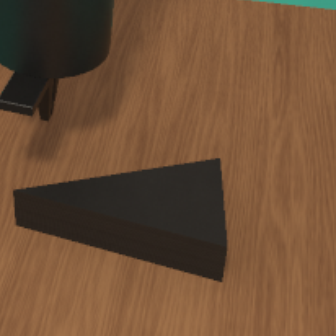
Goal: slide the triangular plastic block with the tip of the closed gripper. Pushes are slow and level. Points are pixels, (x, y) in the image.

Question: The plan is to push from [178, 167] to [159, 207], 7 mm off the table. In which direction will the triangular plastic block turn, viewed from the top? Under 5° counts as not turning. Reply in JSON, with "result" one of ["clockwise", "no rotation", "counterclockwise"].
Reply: {"result": "clockwise"}
